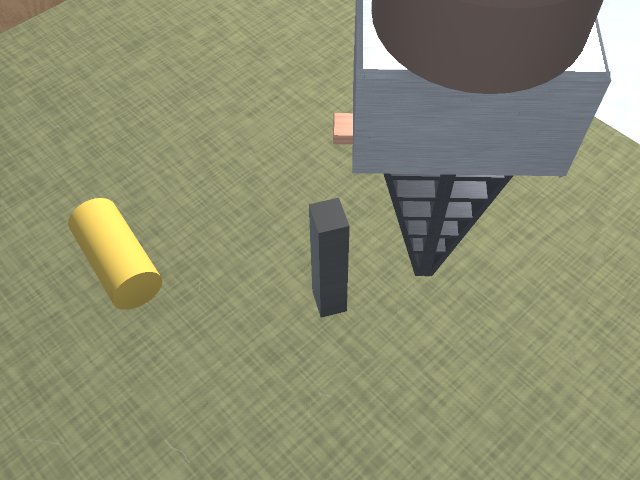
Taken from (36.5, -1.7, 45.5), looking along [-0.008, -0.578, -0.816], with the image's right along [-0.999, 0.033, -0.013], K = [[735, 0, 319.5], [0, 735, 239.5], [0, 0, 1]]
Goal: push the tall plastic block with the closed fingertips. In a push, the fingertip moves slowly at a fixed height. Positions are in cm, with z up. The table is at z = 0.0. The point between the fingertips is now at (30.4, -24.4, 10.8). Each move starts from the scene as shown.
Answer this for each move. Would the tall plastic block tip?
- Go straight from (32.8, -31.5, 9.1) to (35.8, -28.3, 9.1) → Yes
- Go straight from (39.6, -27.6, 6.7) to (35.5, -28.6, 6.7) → Yes
